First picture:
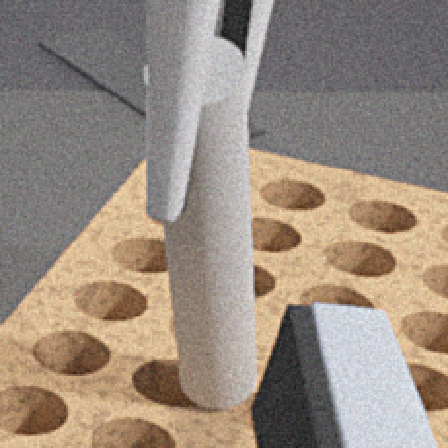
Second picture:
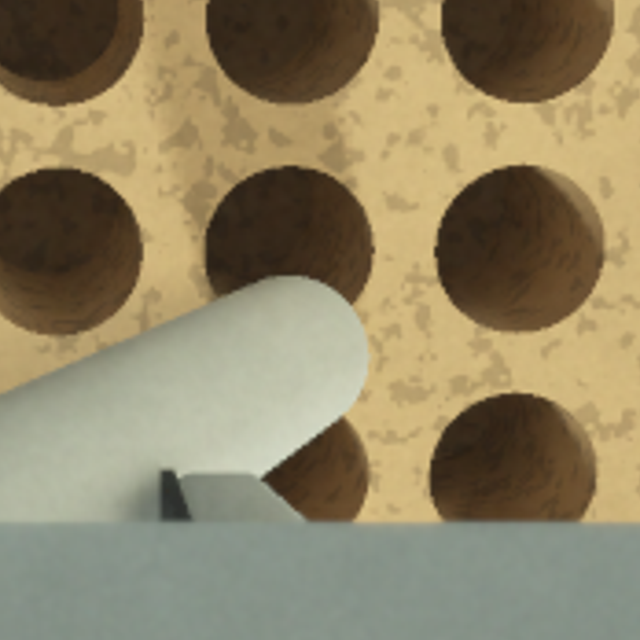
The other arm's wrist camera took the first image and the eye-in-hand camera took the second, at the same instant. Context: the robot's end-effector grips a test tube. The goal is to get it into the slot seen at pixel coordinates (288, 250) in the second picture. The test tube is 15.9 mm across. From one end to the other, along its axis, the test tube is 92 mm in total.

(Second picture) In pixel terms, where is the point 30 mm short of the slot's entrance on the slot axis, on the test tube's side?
(338, 299)
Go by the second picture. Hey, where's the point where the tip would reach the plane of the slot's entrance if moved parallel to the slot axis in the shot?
(287, 344)
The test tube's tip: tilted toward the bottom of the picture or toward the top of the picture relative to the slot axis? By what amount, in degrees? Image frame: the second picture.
down, 1°
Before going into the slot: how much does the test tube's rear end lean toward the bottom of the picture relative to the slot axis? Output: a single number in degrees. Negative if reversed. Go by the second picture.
-1
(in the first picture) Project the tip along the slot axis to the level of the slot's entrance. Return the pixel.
(215, 395)
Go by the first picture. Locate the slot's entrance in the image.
(172, 382)
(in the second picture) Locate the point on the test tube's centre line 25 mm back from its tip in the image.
(221, 394)
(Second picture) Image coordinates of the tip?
(293, 352)
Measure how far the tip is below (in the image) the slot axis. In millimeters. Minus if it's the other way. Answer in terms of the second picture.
+9.8
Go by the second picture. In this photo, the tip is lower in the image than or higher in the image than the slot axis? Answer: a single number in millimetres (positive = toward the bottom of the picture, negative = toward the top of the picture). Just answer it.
+9.8
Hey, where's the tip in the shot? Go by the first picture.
(218, 379)
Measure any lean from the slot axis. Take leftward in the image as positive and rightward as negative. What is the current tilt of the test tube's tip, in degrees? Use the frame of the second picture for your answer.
-23°
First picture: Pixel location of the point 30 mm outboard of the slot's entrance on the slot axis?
(187, 265)
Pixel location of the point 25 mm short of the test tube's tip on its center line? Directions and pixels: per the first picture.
(213, 312)
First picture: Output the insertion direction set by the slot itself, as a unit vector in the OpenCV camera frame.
[0.00, 0.83, 0.56]
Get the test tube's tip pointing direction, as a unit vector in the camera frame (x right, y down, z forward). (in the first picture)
[0.21, 0.58, 0.79]
